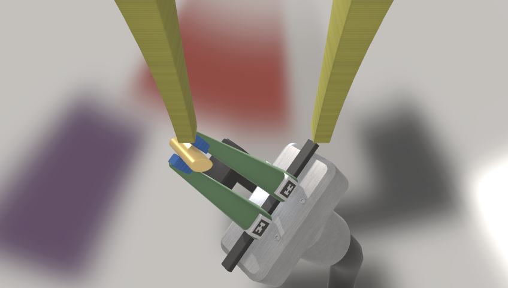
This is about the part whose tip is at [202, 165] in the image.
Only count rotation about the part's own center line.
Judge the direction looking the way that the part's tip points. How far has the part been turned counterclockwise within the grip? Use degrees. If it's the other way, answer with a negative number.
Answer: -30

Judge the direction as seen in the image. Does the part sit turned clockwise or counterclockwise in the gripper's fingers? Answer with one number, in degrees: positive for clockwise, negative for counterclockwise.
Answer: -30

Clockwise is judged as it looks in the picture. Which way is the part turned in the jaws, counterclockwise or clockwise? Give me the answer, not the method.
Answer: counterclockwise
